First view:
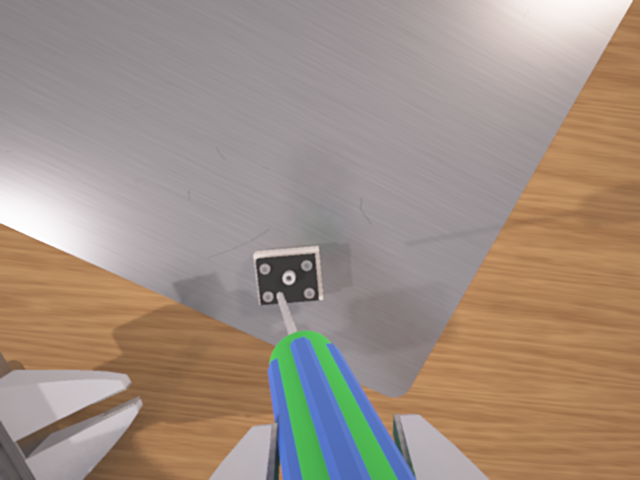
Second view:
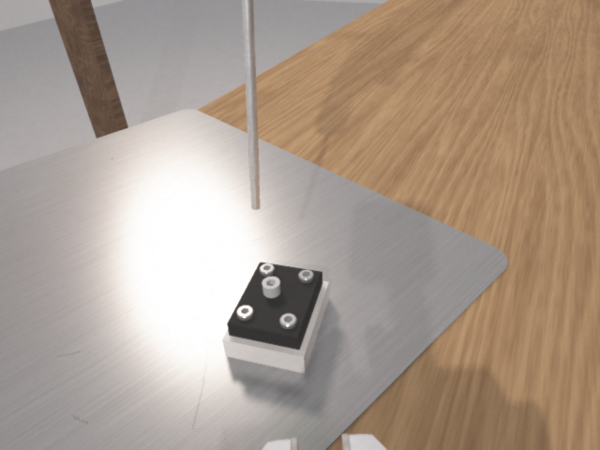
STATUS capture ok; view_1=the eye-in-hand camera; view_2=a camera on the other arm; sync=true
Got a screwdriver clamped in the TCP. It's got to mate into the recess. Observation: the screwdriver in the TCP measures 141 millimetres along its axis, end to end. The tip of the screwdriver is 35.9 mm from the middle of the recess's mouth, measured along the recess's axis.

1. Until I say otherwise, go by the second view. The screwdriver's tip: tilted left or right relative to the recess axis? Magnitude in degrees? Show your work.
Tip at (255, 208)
50 mm back along its center line: (249, 52)
If it were straight, that would be at (236, 58)
The difference has a component of 13.7 px right
At about 3.52 px/mm, that's 13.7 / 3.52 = 3.9 mm
Its back end leans asin(3.9 / 50) = 4° that way, so its tip points left
=> Left, 4°
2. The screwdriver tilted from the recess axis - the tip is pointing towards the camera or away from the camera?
Towards
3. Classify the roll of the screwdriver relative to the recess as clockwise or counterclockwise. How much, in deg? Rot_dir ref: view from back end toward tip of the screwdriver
Hard to tell from this view: somewhere between 19° clockwise and 22° counterclockwise. I'd look again from closer, or from another side.
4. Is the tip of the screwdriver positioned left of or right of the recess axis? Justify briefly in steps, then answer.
Tip at (255, 208), recess at (271, 282)
Gap along the axis ≈ 35.9 mm
Pushed straight in, it lands at (265, 284)
Its miss has a component of 5.8 px left
Scale that way ≈ 2.56 px/mm
Offset = 5.8 / 2.56 = 2.3 mm
=> Left
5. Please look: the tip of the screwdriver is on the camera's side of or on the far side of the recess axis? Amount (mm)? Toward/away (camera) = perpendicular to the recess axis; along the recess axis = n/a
Camera's side, 0.6 mm
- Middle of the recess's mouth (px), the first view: (288, 278)
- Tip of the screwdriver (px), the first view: (279, 295)
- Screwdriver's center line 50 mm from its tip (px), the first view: (293, 335)
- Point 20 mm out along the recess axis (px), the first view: (285, 288)
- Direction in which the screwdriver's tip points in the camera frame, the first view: [-0.20, -0.14, 0.97]
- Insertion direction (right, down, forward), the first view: [0.00, -0.17, 0.99]
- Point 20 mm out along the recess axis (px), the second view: (266, 242)
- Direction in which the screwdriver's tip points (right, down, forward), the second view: [-0.01, 0.90, 0.43]
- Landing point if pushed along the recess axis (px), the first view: (285, 275)
